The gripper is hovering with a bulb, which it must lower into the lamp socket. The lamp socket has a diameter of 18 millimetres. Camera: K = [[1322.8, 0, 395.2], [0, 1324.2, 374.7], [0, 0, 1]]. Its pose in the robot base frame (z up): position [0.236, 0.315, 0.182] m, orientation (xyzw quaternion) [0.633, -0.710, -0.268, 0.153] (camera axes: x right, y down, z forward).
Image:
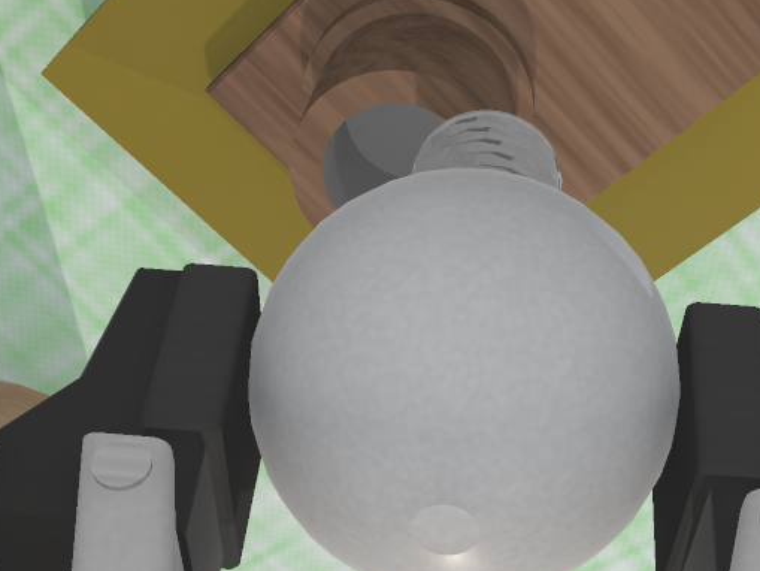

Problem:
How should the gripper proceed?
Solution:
Shift the bulb 10 mm left and 4 mm to the far side. Then slide it straight in.

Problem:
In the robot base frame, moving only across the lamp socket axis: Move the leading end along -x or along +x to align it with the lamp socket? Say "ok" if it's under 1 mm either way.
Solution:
ok

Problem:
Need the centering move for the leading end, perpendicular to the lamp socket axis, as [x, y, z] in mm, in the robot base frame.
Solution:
[-0.6, 10.6, 0.0]

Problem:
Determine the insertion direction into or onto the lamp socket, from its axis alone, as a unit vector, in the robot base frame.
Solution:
[0.00, 0.00, -1.00]

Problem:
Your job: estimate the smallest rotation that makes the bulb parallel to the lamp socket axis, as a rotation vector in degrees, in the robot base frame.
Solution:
[0, 2, 0]

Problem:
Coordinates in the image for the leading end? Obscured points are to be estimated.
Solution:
x=487, y=174

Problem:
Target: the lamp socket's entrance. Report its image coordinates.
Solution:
x=398, y=175

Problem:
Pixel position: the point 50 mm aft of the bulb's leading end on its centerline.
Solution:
x=452, y=463

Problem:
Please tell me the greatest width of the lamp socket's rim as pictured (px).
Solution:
154 px

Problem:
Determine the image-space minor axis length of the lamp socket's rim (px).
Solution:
138 px

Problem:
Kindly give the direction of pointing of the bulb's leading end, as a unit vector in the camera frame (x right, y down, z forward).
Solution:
[0.11, -0.60, 0.79]

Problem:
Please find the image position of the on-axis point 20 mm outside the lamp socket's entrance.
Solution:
x=375, y=262

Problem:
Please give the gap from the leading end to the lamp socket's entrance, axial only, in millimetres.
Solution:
3 mm

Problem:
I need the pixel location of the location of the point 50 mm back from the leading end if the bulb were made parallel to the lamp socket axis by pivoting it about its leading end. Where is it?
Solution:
x=446, y=449

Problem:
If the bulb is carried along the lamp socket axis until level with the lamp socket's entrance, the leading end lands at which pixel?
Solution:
x=488, y=163
